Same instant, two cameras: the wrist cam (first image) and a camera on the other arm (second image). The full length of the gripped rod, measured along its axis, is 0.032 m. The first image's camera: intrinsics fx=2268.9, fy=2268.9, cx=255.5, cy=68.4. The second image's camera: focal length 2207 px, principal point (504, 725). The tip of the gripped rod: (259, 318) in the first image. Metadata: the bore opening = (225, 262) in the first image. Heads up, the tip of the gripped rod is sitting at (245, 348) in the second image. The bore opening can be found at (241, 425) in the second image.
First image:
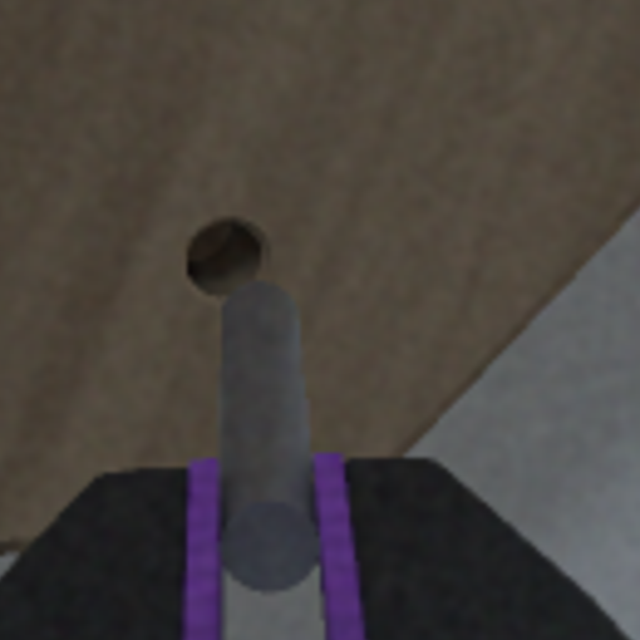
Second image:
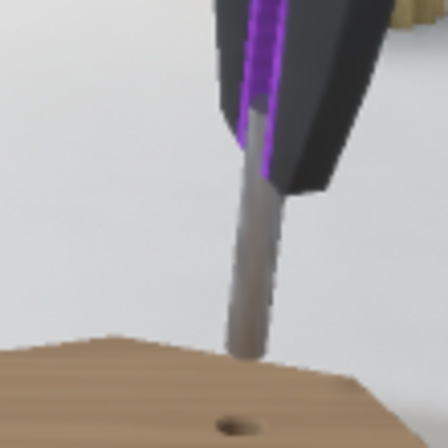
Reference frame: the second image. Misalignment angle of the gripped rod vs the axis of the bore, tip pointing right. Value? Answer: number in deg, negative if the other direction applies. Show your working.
Tip at (245, 348)
20 mm back along its center line: (262, 201)
If it were straight, that would be at (243, 181)
The difference has a component of 18.6 px right
At about 9.01 px/mm, that's 18.6 / 9.01 = 2.1 mm
Its rear end leans asin(2.1 / 20) = 6° that way, so its tip points left
Answer: -6
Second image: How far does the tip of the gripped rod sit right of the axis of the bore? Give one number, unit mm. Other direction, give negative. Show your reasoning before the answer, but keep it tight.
Tip at (245, 348), bore at (241, 425)
Gap along the axis ≈ 9.9 mm
Pushed straight in, it lands at (246, 426)
Its miss has a component of 5.1 px right
Scale that way ≈ 8.41 px/mm
Offset = 5.1 / 8.41 = 0.6 mm
Answer: 0.6
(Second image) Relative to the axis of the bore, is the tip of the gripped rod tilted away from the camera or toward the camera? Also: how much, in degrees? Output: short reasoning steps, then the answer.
If it were straight, the gripped rod would be seen about 68° from end-on
It's seen about 54° from end-on
Its rear end leans 68 - 54 = 14° toward the camera, so its tip points away from the camera
Answer: away, 14 degrees
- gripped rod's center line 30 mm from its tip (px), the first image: (269, 530)
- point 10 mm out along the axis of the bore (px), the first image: (266, 311)
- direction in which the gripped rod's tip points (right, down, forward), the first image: [-0.01, -0.24, 0.97]
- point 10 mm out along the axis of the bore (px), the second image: (240, 347)
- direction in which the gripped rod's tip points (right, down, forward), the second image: [-0.17, 0.70, 0.69]
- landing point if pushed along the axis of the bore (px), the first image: (219, 269)
